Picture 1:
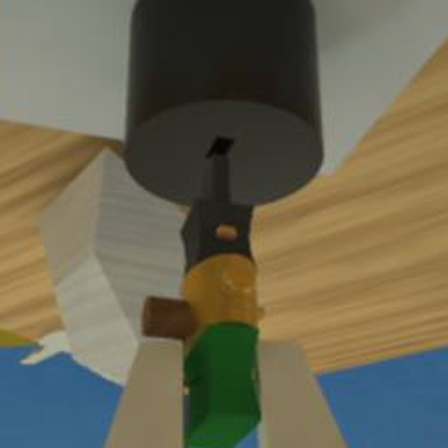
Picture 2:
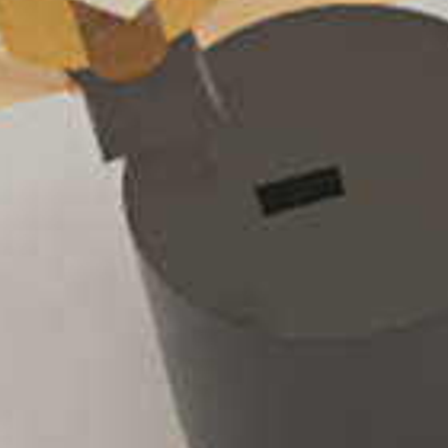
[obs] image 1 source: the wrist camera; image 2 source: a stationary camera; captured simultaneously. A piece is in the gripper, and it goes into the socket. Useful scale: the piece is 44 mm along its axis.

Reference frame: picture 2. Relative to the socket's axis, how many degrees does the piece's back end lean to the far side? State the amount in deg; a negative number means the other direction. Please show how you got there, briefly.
If it were straight, the piece would be seen about 40° from end-on
It's seen about 40° from end-on
Its back end leans 40 - 40 = 0°
So: 0

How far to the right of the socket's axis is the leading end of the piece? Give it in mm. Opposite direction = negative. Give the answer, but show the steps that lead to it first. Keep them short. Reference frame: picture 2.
Leading end at (181, 179), socket at (300, 191)
Gap along the axis ≈ 10.0 mm
Pushed straight in, it lands at (199, 257)
Its miss has a component of 112.3 px left
Scale that way ≈ 12.33 px/mm
Offset = 112.3 / 12.33 = 9.1 mm
So: -9.1

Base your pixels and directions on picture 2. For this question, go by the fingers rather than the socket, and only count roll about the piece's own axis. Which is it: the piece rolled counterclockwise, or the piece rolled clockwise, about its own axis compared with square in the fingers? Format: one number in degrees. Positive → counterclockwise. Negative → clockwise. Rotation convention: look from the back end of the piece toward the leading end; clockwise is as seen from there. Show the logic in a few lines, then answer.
Across its leading end, its midline runs from (142, 193) to (219, 166)
Square in the fingers, that would run from (146, 200) to (215, 159)
So it's rolled about 15° clockwise
So: -15

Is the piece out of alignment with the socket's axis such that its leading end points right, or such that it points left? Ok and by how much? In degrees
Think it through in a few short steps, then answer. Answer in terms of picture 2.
Leading end at (181, 179)
10 mm back along its center line: (151, 100)
If it were straight, that would be at (161, 96)
The difference has a component of 10.7 px left
At about 13.23 px/mm, that's 10.7 / 13.23 = 0.8 mm
Its back end leans asin(0.8 / 10) = 5° that way, so its leading end points right
So: right, 5°

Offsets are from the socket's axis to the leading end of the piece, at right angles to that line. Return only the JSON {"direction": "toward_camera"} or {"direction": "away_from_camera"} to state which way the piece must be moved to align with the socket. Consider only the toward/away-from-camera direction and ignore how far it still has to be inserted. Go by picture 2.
{"direction": "away_from_camera"}

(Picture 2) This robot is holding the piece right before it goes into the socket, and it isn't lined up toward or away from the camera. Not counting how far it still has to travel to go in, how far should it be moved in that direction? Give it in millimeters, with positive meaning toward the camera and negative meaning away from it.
-4.6 mm

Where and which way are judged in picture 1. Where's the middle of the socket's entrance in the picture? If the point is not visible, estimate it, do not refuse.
(220, 148)

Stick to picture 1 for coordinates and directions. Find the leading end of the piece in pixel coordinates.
(214, 166)

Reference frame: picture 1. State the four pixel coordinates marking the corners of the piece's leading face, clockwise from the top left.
(212, 153), (228, 156), (217, 179), (201, 176)

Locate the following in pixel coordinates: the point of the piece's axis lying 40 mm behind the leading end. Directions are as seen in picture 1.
(220, 404)

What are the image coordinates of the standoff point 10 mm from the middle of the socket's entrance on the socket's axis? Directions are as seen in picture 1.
(220, 198)

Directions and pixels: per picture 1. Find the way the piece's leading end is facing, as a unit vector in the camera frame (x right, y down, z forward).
[0.00, -0.89, 0.46]

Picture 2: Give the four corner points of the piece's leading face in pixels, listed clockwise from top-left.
(138, 180), (214, 154), (223, 178), (146, 205)

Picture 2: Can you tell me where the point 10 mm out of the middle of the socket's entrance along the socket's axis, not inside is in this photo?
(284, 112)

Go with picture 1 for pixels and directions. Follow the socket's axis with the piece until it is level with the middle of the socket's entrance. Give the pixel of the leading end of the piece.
(214, 114)
